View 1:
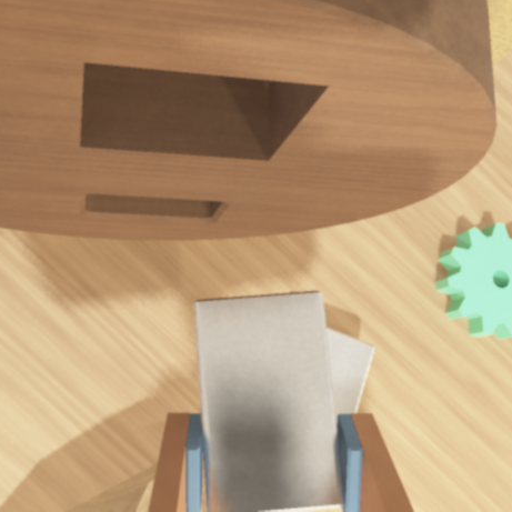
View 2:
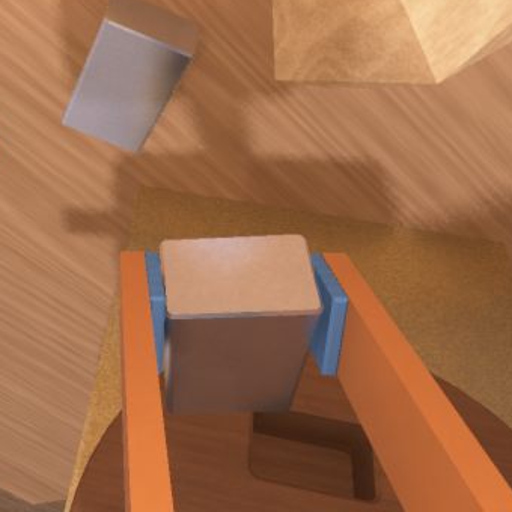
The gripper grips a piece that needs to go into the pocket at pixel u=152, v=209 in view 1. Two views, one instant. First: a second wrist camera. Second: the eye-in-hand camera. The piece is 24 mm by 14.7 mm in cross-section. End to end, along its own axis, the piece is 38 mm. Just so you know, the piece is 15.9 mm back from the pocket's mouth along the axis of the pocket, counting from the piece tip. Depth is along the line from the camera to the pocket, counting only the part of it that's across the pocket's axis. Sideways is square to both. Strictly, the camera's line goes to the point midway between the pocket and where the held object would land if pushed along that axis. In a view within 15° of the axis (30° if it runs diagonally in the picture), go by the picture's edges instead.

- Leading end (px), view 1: (256, 301)
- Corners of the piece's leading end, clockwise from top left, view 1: (195, 299), (320, 290), (312, 302), (198, 311)
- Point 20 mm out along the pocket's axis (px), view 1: (149, 317)
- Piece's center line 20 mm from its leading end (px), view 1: (265, 407)
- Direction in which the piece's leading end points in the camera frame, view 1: [-0.08, -0.97, 0.24]
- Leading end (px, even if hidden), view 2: (224, 376)
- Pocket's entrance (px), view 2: (313, 448)
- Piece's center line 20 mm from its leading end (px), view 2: (230, 328)
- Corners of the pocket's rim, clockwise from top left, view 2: (254, 400), (371, 424), (378, 501), (251, 473)
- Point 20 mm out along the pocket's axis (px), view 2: (337, 407)
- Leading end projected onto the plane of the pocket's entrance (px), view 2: (214, 410)
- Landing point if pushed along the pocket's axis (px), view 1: (256, 220)

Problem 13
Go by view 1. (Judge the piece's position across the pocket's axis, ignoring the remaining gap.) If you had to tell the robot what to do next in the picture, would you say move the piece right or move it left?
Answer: I'd say move it left.

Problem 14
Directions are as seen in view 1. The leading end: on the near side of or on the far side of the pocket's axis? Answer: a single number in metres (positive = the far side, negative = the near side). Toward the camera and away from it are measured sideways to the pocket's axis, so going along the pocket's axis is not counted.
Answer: 0.0071

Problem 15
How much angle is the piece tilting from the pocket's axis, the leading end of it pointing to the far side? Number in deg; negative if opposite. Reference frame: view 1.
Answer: 2

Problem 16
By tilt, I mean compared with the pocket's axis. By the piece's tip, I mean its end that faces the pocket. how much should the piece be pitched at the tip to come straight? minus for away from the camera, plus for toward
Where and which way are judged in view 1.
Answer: +2°

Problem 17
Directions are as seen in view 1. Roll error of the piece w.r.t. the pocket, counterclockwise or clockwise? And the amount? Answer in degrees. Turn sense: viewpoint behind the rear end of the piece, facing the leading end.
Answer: 12° counterclockwise

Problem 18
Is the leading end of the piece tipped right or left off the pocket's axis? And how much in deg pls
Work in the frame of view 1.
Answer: 5° left

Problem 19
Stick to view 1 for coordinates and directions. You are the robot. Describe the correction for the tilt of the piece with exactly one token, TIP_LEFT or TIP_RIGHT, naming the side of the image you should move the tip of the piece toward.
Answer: TIP_RIGHT
